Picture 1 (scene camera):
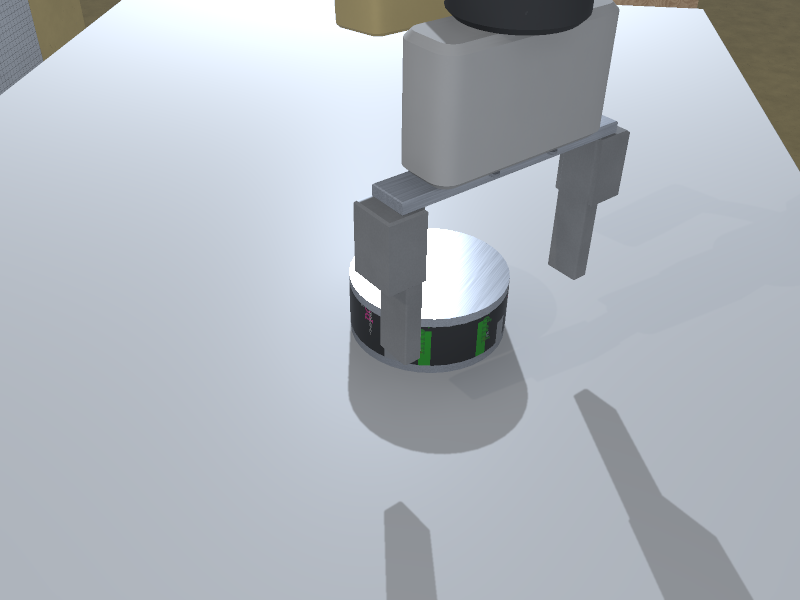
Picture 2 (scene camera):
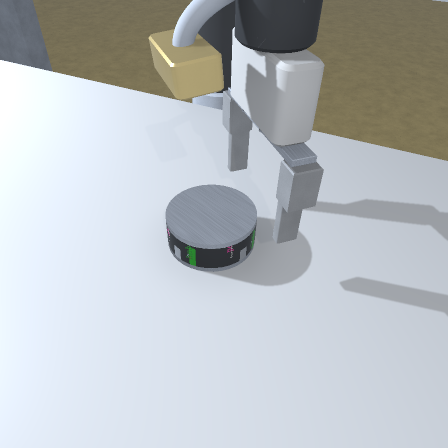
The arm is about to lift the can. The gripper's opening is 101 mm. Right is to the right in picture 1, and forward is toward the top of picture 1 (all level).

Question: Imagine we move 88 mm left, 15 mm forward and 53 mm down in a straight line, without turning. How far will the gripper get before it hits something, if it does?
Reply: About 25 mm
